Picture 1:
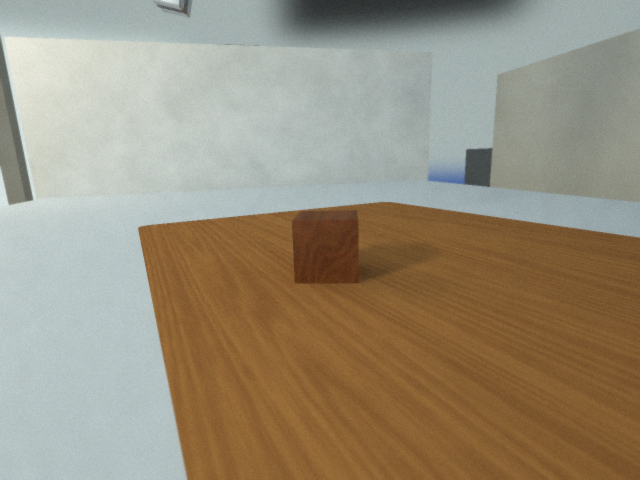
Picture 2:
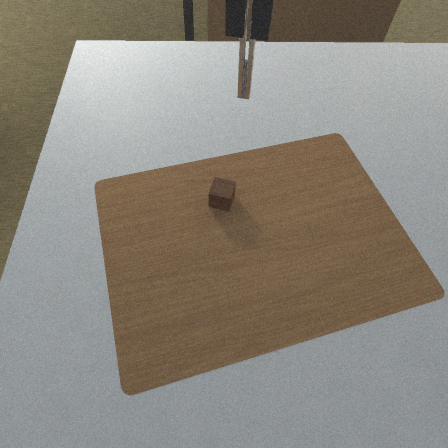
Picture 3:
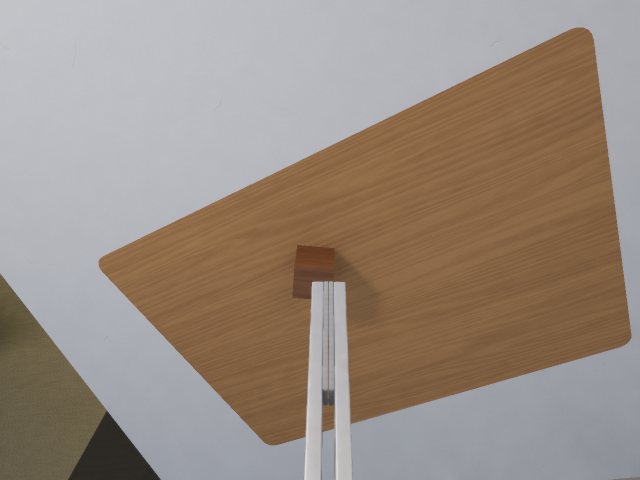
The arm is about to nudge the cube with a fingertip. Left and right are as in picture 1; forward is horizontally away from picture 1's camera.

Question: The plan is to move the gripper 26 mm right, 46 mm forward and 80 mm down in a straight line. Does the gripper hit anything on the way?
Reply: No.
